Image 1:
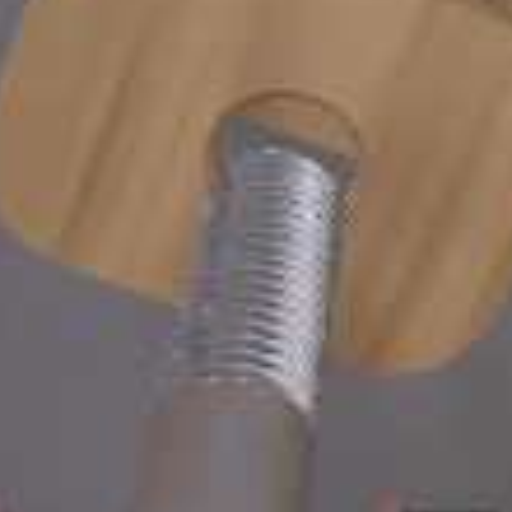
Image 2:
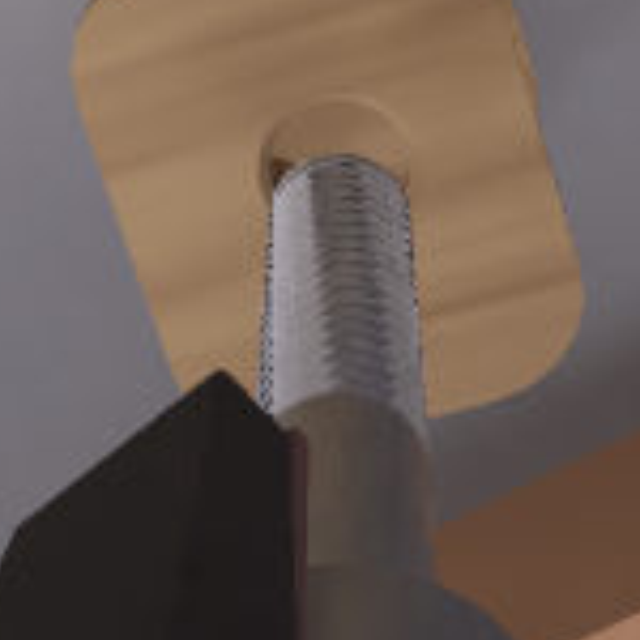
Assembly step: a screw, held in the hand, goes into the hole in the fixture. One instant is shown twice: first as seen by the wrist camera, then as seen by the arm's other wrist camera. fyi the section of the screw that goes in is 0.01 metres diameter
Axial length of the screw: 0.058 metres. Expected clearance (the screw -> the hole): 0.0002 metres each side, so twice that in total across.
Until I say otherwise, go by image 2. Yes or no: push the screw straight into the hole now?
Yes. It's lined up and straight, so guide it straight in.
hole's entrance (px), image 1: (285, 165)
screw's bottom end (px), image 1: (276, 206)
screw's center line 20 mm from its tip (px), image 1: (247, 363)
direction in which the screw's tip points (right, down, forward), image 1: [0.01, -0.51, 0.86]
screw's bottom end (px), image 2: (340, 215)
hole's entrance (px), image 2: (340, 170)
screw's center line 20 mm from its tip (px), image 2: (340, 382)
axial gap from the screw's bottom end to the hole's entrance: 6.4 mm
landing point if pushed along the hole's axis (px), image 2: (340, 172)
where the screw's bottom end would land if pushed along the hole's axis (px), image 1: (284, 164)
